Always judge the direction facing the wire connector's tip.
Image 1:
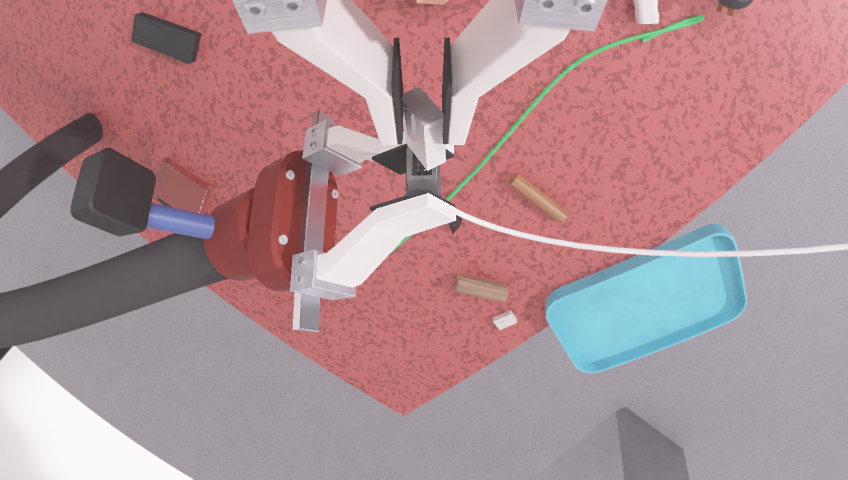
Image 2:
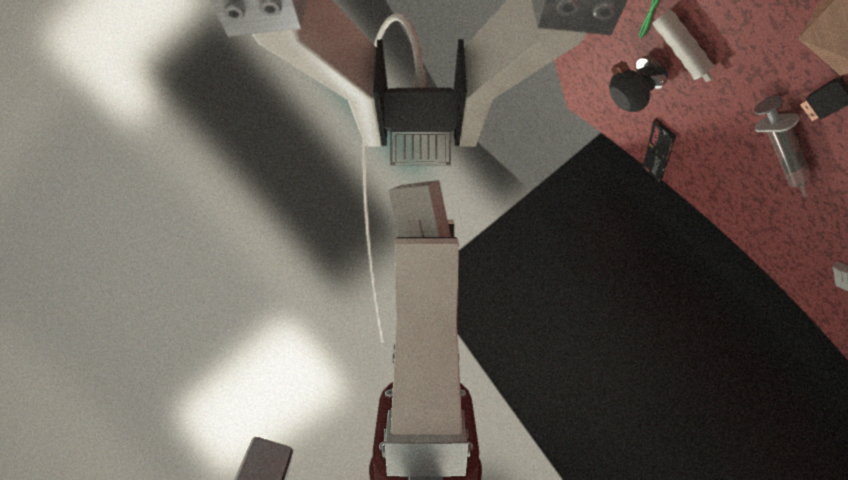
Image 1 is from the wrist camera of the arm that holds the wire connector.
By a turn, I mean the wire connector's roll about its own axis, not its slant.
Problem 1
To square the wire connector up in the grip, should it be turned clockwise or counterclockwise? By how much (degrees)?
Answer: 29.8° counterclockwise
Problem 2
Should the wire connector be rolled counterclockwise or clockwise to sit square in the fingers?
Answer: counterclockwise
